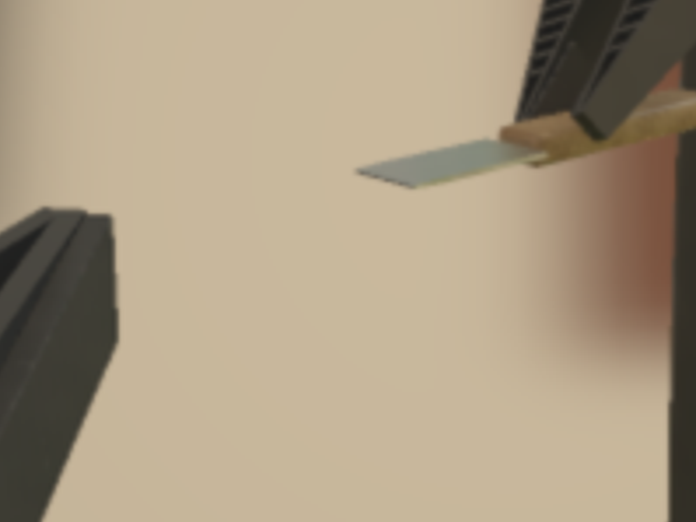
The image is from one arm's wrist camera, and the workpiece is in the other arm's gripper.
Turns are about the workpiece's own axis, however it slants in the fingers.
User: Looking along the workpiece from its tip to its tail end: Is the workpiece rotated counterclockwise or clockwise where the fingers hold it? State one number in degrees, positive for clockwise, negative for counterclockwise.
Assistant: 18.8
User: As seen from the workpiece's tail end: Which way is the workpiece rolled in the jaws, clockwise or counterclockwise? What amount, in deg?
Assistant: 18.8 degrees counterclockwise
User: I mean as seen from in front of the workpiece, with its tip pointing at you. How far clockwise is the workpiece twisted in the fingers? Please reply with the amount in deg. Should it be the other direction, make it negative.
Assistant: 18.8
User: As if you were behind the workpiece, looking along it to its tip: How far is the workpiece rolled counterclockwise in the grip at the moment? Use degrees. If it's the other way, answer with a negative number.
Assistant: 18.8
